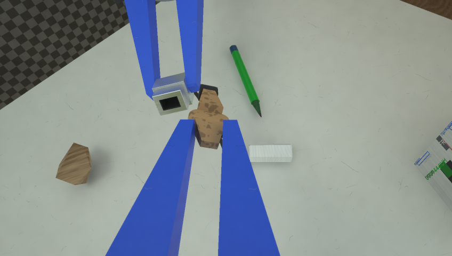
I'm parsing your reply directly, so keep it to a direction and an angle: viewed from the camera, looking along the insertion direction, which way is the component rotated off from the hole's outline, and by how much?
clockwise 28.9°

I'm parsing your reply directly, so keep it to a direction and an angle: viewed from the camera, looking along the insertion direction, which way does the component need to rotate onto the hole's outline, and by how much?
counterclockwise 28.9°

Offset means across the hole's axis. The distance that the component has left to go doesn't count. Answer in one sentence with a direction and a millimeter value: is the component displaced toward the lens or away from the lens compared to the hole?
It is displaced 19.7 mm toward the lens.

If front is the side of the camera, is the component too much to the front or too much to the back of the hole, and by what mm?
Too much to the front, 19.7 mm.

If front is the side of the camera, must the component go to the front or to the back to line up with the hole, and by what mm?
To the back, 19.7 mm.

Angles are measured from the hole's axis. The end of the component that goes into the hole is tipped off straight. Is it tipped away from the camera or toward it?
away

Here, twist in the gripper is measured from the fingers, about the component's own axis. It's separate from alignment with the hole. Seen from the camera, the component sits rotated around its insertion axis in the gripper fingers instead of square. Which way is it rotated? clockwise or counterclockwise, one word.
clockwise

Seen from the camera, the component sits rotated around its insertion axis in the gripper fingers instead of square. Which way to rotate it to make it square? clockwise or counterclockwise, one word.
counterclockwise

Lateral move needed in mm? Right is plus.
-21.0 mm

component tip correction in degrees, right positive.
3.7

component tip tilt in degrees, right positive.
-3.7

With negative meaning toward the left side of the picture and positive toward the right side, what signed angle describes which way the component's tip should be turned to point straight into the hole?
+3.7°
